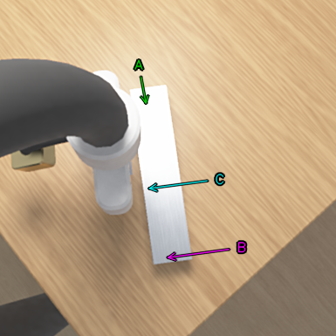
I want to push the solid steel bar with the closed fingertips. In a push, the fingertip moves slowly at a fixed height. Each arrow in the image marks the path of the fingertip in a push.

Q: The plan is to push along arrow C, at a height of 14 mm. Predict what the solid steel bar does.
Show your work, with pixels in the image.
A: The push goes from (207, 180) to (149, 188).
In the image, it goes mostly left.
The center of mass is at (159, 173).
The push's line passes below the center of mass.
Pushing left, below the center of mass, turns it clockwise.
Answer: It slides, and turns clockwise by about 25° (seen from above).
